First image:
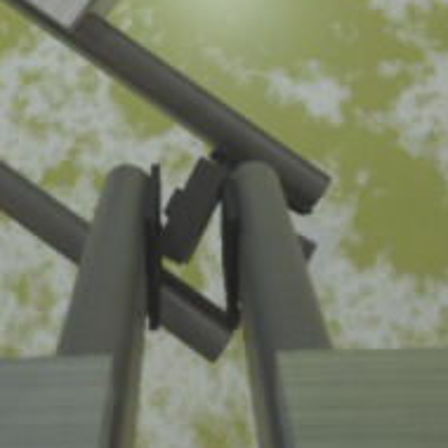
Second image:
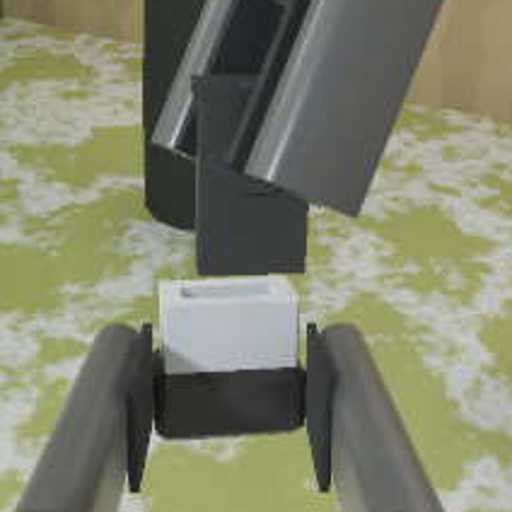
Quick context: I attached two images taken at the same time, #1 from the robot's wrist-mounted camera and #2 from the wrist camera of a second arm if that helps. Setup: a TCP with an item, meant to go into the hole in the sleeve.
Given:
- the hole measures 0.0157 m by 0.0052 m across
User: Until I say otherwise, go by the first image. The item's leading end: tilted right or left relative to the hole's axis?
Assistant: right

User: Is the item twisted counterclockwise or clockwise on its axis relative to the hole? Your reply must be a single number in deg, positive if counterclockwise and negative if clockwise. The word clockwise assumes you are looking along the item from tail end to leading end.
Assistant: -1.3

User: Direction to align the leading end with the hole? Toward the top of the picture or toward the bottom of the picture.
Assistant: down

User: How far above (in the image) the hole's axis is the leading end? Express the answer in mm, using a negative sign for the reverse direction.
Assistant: +9.4

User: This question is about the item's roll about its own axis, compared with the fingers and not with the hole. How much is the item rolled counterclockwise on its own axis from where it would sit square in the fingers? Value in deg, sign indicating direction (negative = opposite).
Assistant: -28.7

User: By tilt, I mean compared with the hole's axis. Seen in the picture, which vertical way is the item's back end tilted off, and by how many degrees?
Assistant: Up, 1.6°
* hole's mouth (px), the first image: [290, 273]
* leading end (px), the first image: [195, 222]
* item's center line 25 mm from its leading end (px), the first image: [190, 210]
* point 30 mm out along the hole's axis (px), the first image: [315, 276]
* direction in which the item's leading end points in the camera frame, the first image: [0.04, 0.28, 0.96]
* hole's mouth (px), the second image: [227, 290]
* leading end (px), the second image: [249, 269]
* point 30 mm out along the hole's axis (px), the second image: [229, 112]
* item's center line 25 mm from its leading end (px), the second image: [255, 91]
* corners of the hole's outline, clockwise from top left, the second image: [179, 287], [270, 283], [276, 294], [182, 298]
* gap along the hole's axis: 11.0 mm
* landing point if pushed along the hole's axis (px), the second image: [248, 342]
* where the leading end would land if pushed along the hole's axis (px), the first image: [194, 225]
